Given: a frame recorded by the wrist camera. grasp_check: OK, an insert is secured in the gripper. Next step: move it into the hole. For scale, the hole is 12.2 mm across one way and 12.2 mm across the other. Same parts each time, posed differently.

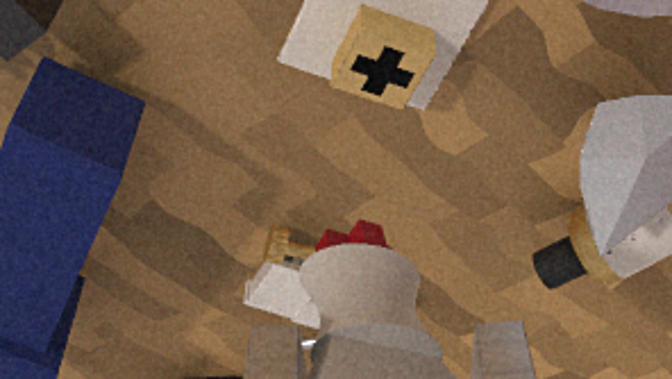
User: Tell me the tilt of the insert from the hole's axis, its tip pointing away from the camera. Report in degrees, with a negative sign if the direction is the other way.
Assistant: 5
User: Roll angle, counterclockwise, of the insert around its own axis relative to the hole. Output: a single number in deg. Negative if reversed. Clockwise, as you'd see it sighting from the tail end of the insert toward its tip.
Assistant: -6
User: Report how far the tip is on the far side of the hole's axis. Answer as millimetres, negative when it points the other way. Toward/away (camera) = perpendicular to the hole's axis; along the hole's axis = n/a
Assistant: 1.3
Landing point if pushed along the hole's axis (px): (356, 76)

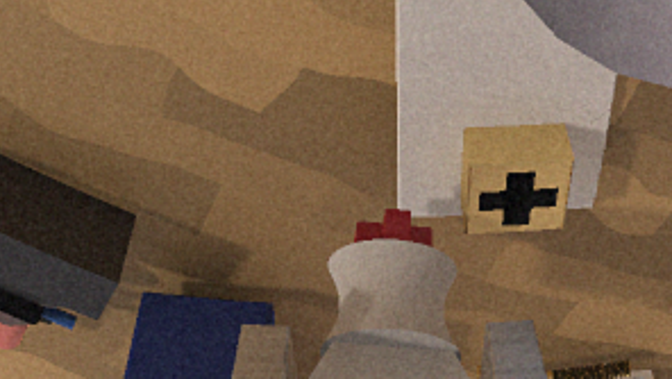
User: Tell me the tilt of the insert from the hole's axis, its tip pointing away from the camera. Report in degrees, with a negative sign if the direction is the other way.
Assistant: -2
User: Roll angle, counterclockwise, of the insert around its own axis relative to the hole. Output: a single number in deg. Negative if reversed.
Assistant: -7
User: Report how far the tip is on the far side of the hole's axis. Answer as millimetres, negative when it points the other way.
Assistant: 3.8
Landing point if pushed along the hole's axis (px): (393, 229)

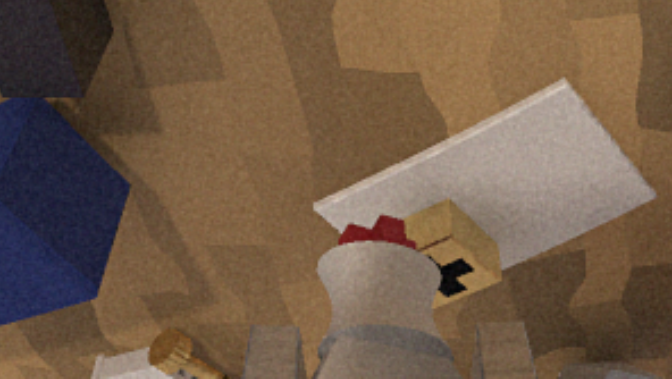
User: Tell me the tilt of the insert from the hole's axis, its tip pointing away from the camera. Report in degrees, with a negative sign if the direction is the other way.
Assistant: 3
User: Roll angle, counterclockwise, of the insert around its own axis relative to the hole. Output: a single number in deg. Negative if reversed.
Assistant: 29
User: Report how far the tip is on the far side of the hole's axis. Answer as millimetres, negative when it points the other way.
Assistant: -12.9
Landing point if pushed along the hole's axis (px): (377, 230)

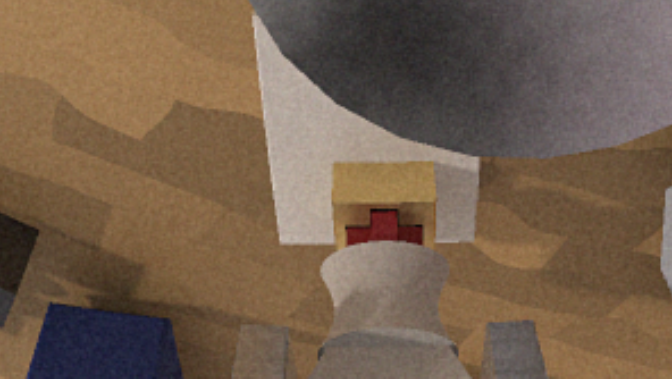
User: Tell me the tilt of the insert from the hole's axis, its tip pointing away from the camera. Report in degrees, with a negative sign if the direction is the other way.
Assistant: 0
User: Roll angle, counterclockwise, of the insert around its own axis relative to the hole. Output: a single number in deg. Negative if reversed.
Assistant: 0
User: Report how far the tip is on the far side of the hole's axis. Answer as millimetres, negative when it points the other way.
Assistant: -0.1
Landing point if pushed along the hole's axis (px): (384, 234)

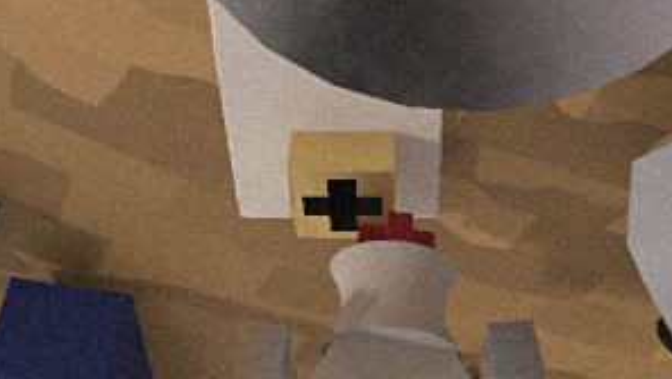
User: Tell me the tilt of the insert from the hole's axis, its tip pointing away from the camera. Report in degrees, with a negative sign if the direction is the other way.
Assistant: 0
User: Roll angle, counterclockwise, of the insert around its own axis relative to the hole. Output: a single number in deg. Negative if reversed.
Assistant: -9
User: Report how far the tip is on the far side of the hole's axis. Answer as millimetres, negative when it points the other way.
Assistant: 6.3
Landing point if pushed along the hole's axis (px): (395, 233)

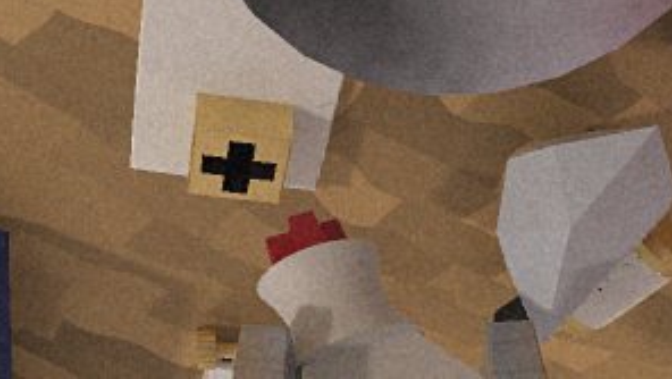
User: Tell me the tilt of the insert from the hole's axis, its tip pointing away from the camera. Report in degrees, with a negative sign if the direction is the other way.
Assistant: -2
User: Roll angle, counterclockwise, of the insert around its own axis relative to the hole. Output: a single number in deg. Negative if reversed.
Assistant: 13
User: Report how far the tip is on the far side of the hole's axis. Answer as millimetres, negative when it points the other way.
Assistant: 1.6
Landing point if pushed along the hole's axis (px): (298, 175)

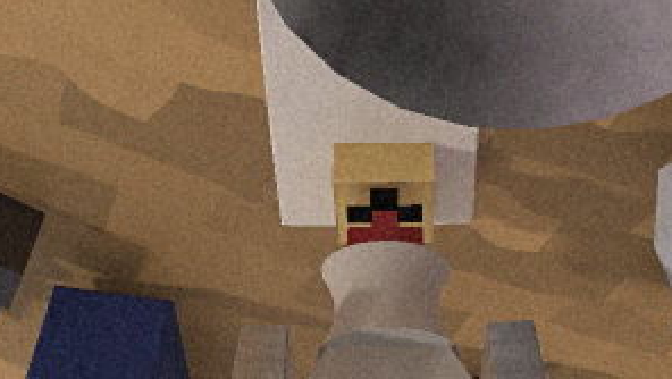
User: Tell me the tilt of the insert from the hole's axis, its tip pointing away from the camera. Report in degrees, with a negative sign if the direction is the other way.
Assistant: 0
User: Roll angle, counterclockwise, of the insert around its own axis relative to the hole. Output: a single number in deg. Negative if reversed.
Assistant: 0
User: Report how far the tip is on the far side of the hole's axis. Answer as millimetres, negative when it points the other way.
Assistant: 0.0
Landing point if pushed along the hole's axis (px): (384, 214)

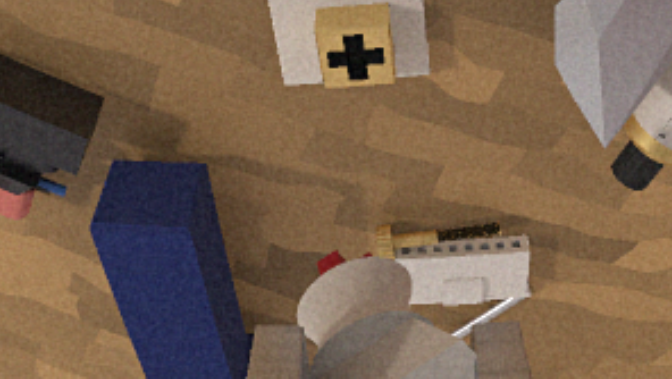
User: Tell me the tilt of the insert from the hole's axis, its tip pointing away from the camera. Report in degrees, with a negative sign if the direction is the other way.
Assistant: 19
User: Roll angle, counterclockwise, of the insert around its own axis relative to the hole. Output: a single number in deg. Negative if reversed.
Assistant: 26
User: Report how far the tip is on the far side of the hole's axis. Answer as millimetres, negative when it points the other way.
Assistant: 2.8
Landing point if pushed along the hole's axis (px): (353, 68)
